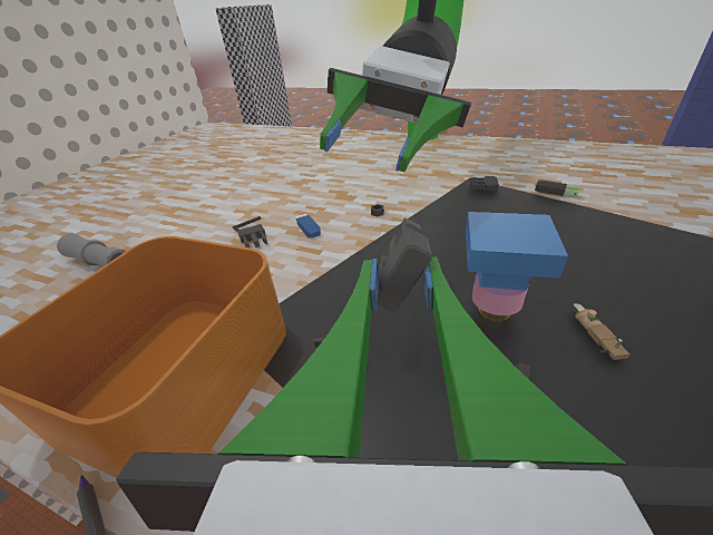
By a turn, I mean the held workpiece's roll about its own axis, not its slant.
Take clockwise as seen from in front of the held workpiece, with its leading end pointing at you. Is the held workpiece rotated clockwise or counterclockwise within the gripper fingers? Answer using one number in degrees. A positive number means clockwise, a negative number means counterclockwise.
-31
